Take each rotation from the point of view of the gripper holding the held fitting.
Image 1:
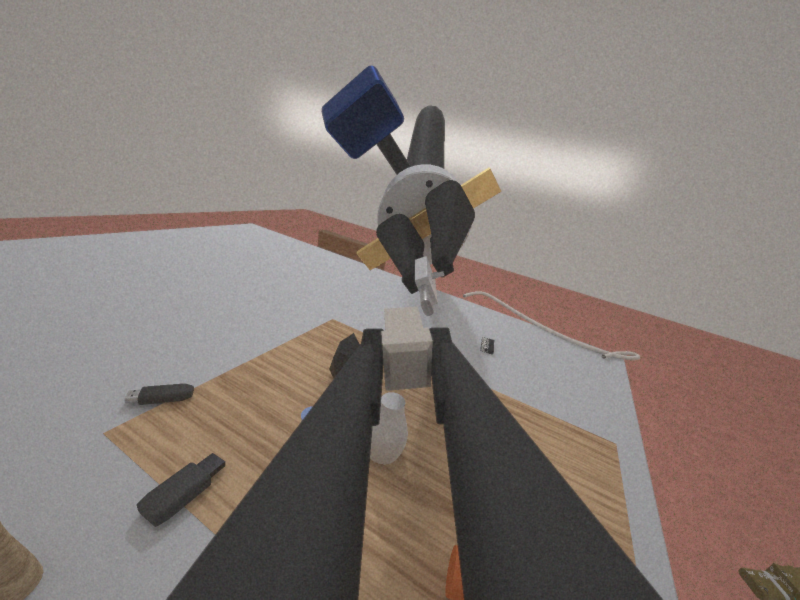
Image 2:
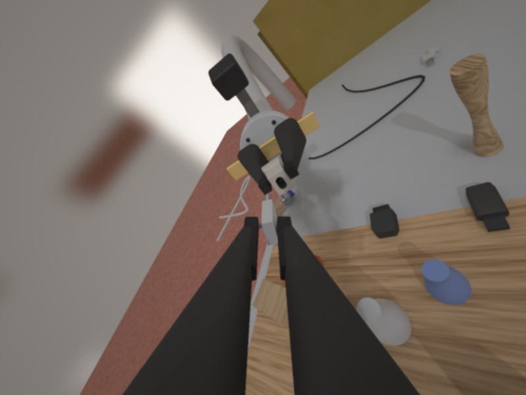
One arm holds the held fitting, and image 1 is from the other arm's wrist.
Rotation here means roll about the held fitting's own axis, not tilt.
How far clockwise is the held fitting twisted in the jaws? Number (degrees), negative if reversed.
-12.8
